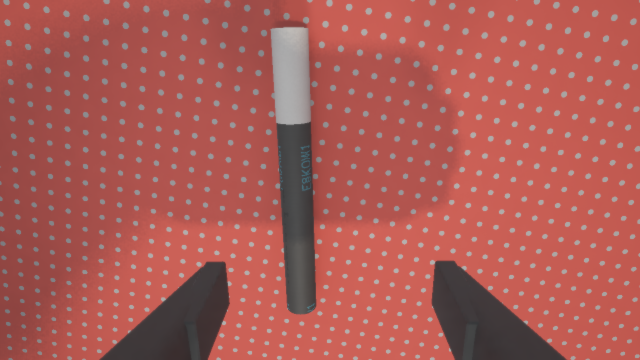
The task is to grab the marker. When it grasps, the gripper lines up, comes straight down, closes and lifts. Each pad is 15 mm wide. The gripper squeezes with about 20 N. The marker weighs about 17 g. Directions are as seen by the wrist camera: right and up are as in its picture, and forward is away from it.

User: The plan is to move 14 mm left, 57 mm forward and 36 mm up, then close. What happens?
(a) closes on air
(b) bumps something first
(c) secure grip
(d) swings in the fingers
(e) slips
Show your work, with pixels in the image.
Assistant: Open fingertips: (226, 180) and (370, 179)
Their height above the table: 3 mm
Way in: clear.
The fingers overlap it by 13 mm from their tips.
Width at the pads: 15 mm
Once gripped, the pads press on it head-on.
Weight: about 17 g
Center of mass: (296, 182), 1 mm horizontally from the middle of where it's gripped
The pads can hold that.
Answer: c
